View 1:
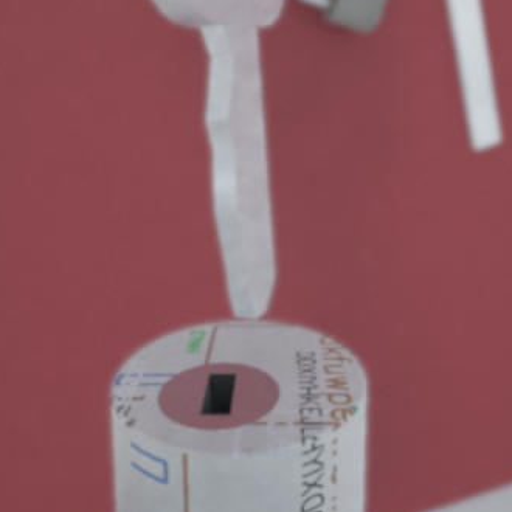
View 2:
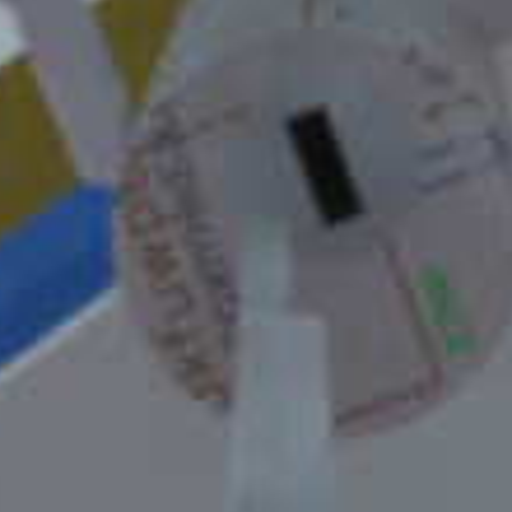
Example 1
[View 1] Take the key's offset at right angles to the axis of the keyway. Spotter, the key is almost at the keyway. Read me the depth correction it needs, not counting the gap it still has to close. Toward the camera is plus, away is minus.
-1 mm
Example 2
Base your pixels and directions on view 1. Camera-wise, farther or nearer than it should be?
Nearer
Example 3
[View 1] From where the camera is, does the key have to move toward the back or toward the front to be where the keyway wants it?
back
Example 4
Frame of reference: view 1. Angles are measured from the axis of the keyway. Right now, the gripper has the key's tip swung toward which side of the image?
Right
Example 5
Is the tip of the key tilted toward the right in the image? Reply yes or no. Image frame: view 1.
yes
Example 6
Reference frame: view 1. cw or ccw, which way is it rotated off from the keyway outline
cw
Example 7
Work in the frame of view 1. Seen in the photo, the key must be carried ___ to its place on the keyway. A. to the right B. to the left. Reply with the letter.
B
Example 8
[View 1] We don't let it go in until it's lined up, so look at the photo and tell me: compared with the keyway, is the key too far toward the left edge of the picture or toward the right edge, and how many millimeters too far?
Toward the right edge, 4 mm
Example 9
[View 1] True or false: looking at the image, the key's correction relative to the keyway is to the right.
False
